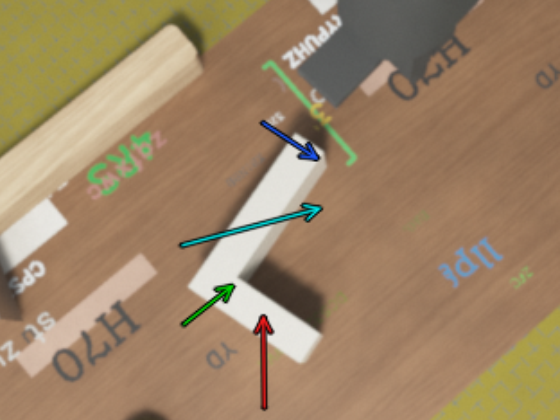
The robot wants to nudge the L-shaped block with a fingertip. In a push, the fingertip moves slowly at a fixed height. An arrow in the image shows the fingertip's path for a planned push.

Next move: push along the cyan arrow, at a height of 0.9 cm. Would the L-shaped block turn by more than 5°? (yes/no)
yes

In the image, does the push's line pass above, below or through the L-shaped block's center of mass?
Above it

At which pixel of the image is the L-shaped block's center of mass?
(264, 257)
